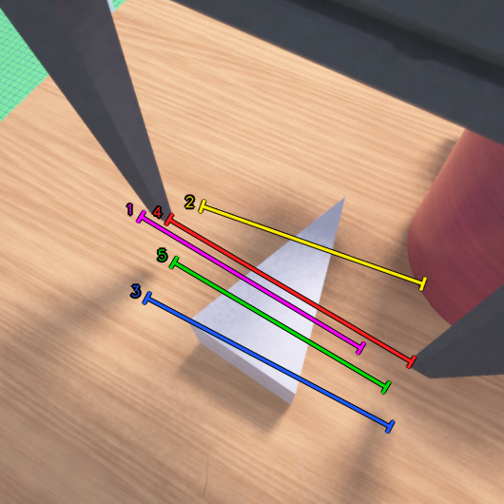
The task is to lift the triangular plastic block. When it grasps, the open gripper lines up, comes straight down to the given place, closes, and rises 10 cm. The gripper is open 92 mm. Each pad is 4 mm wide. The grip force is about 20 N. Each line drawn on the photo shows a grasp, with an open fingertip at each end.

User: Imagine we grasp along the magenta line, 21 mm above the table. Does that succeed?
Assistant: Yes
